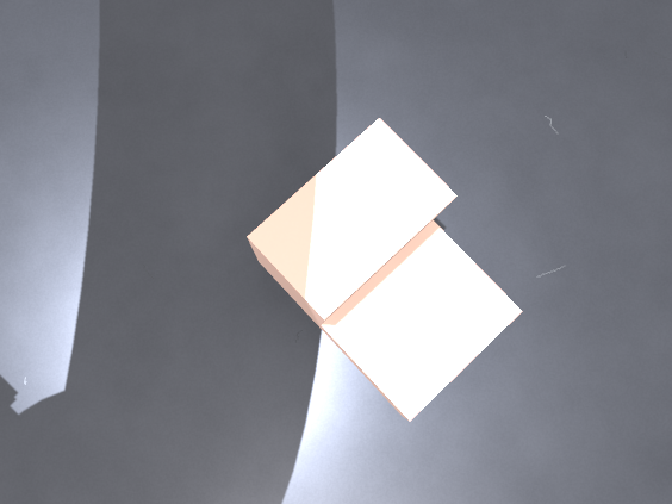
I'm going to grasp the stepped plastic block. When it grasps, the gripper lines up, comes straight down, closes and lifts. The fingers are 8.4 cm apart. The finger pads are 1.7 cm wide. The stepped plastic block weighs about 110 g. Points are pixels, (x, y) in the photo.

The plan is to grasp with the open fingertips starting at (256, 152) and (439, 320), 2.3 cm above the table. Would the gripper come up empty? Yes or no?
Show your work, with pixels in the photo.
Way in: clear.
The fingers overlap it by 2.4 cm from their tips.
Width at the pads: 3.3 cm
Once gripped, the pads press on it head-on.
Weight: about 110 g
Center of mass: (368, 259), 1.2 cm horizontally from the middle of where it's gripped
The pads can hold that.
Answer: No
